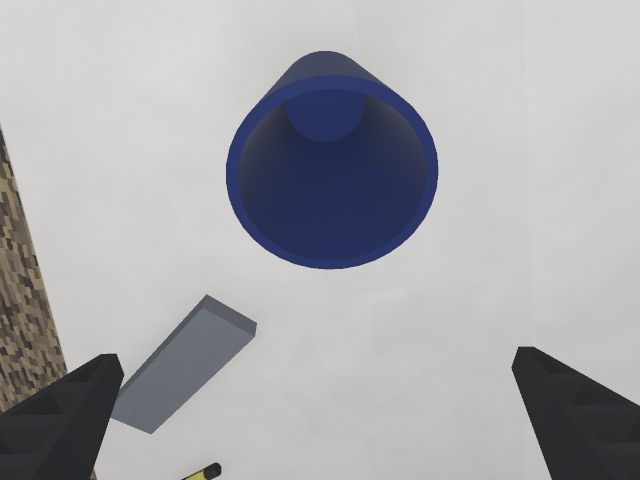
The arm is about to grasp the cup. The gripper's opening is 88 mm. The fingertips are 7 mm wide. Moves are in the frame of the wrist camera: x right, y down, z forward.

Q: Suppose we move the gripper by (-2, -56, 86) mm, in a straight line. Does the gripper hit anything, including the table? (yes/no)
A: yes
